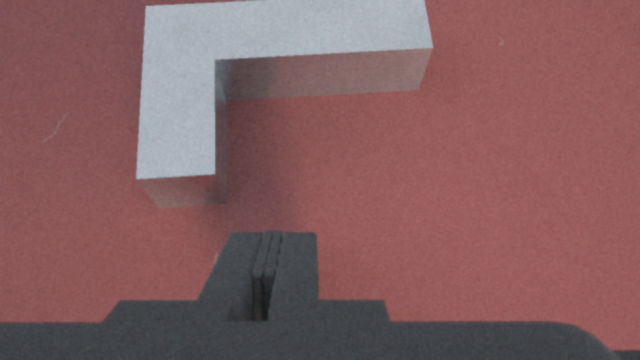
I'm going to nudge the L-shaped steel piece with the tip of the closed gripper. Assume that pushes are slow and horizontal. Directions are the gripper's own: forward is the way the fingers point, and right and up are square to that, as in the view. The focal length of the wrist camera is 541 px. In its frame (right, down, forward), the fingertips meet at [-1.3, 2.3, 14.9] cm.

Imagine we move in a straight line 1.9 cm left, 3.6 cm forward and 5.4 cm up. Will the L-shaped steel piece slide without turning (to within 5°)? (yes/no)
no

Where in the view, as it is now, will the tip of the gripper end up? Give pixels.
[218, 64]

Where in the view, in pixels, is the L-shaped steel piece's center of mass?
[259, 74]
